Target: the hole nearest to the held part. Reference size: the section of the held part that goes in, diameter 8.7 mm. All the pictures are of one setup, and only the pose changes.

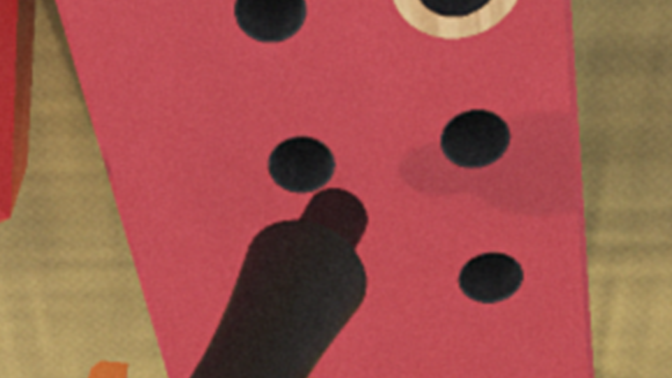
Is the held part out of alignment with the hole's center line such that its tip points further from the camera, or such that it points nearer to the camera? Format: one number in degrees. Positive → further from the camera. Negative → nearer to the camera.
1.9

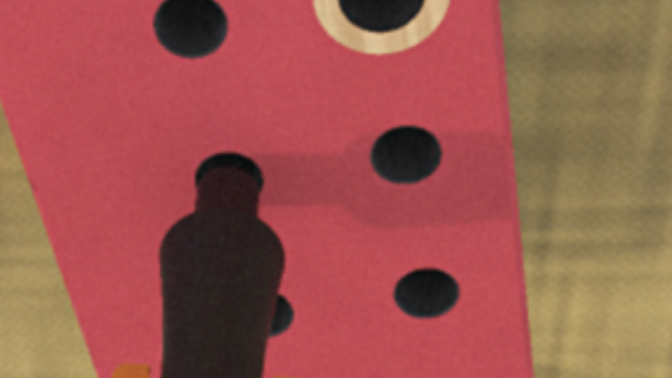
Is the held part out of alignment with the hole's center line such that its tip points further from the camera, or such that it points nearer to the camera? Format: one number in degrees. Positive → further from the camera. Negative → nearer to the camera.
0.0

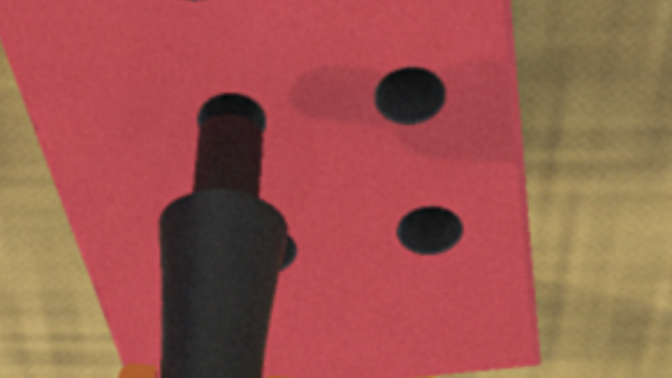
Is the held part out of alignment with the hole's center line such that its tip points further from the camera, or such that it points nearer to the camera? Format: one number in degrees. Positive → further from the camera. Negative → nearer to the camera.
-12.9
